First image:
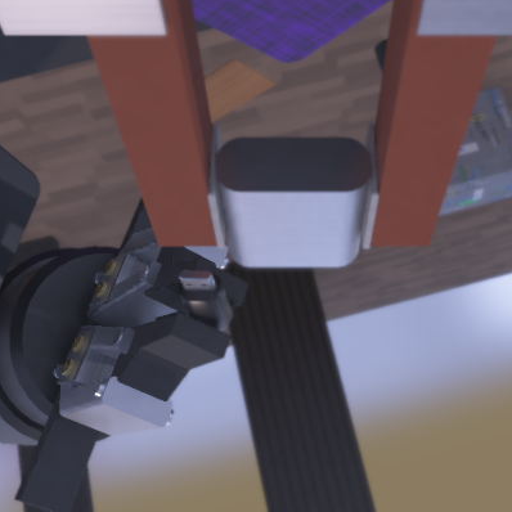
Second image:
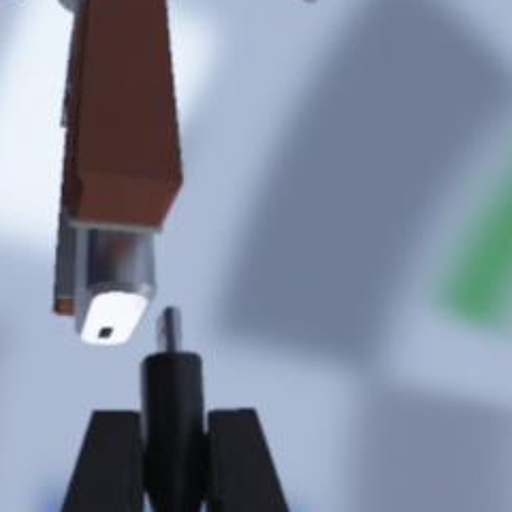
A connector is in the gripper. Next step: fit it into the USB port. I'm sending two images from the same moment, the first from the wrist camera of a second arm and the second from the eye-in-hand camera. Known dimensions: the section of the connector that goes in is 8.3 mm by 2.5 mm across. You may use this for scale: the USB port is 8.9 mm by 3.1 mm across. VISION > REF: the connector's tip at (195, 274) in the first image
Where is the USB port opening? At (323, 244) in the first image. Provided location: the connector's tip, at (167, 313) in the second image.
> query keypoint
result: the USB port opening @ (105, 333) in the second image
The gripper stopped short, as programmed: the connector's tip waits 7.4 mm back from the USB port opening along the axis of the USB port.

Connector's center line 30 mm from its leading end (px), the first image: (214, 320)
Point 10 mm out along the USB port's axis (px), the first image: (322, 261)
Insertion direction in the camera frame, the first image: [0.00, -0.48, -0.88]
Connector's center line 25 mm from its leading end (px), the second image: (174, 481)
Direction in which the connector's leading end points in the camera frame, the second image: [-0.03, -0.95, 0.32]
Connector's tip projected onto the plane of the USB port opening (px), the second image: (165, 269)
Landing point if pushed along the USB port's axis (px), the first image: (191, 262)

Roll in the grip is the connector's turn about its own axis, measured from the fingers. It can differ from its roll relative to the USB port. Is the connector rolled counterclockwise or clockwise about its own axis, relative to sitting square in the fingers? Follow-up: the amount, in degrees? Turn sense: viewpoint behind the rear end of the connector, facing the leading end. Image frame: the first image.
Clockwise, 13°

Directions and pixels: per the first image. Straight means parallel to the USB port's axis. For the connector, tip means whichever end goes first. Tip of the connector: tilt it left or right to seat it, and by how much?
Right by 4°

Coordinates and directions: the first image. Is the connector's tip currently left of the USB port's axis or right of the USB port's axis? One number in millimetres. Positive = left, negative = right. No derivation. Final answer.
32

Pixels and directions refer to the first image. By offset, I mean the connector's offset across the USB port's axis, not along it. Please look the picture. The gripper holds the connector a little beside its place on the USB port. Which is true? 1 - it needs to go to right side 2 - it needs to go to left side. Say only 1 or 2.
1

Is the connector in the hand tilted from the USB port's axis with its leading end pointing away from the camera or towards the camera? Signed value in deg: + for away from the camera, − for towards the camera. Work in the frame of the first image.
2

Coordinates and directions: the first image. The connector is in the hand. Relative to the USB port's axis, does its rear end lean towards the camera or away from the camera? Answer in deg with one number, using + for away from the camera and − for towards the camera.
-2

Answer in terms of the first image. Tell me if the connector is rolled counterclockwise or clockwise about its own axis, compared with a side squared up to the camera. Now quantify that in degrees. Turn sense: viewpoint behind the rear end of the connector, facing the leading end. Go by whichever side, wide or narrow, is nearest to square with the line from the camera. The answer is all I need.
Counterclockwise, 27°

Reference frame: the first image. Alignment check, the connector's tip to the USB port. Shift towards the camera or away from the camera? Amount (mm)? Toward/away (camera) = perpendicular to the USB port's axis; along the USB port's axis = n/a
Away, 1 mm

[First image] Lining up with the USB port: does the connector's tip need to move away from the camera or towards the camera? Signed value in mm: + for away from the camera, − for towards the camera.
1
